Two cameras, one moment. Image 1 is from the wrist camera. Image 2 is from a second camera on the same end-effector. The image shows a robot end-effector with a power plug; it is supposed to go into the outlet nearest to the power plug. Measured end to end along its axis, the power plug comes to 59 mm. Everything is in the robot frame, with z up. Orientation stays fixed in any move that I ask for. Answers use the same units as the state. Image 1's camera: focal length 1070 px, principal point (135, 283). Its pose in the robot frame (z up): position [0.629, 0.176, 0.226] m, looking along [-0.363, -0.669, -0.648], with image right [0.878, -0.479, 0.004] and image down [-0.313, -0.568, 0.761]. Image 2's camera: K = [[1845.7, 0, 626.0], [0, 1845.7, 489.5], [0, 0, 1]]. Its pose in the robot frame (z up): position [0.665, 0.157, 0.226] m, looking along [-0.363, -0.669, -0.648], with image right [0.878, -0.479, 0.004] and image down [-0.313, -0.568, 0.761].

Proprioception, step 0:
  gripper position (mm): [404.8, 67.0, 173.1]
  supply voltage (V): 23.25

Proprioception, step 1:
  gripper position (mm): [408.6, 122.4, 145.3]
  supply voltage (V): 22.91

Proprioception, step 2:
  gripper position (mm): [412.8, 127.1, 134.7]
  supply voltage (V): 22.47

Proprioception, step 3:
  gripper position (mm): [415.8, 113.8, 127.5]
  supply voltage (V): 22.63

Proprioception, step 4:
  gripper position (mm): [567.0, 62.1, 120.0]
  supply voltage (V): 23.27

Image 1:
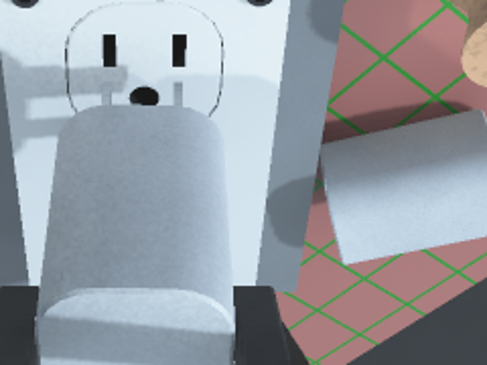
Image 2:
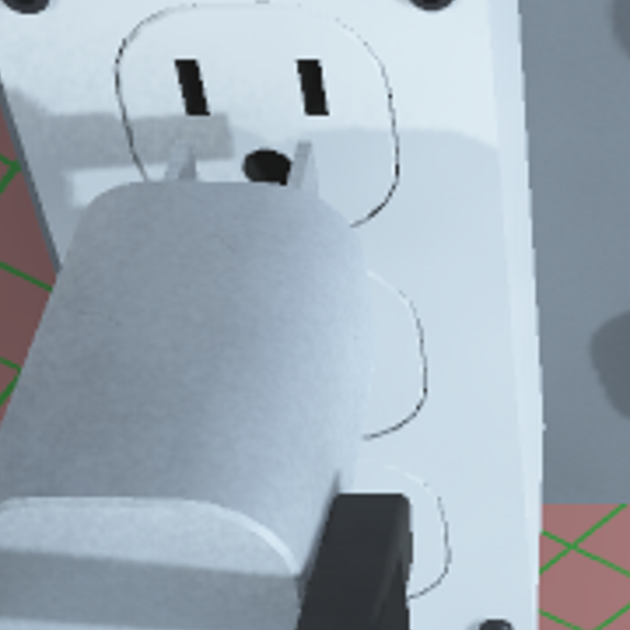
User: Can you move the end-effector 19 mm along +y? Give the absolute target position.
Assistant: [567.0, 81.1, 120.0]
